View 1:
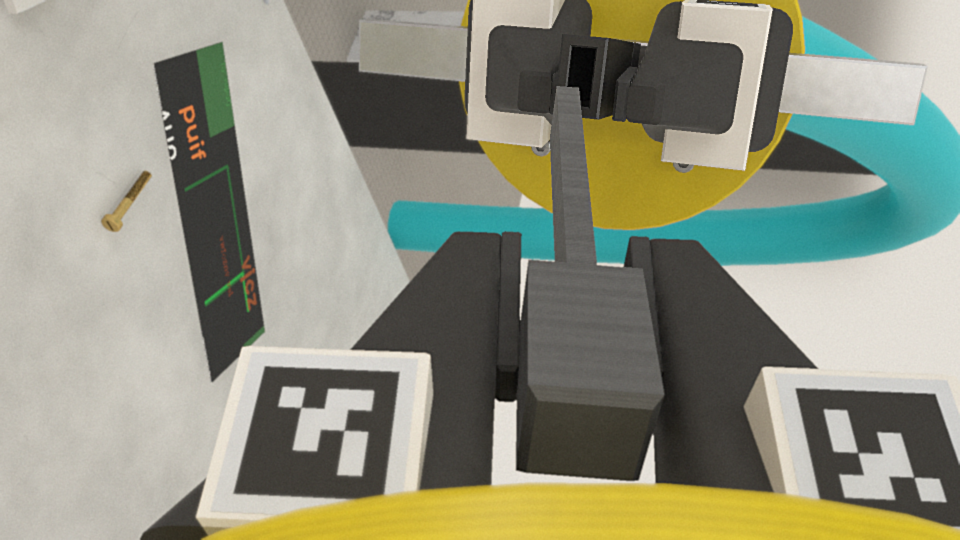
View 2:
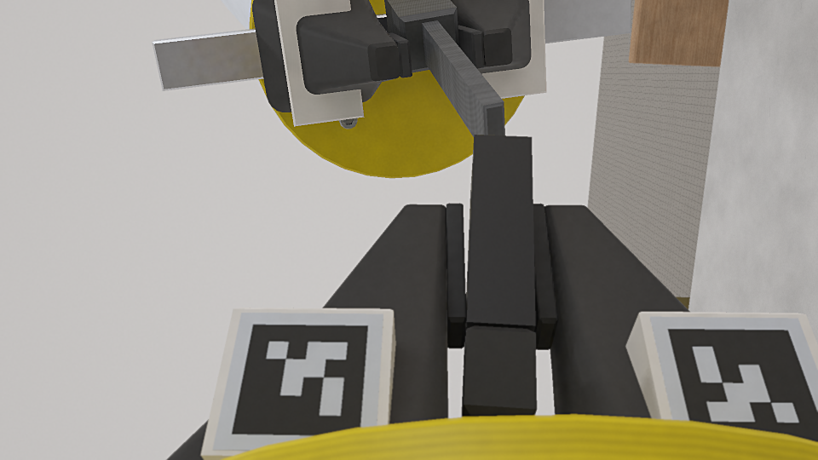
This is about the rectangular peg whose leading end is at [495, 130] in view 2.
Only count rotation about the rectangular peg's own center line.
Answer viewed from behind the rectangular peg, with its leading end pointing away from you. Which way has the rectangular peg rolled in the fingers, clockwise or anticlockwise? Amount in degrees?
3 deg clockwise

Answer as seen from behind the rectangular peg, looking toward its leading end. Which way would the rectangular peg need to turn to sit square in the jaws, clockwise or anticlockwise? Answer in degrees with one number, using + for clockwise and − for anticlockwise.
-3
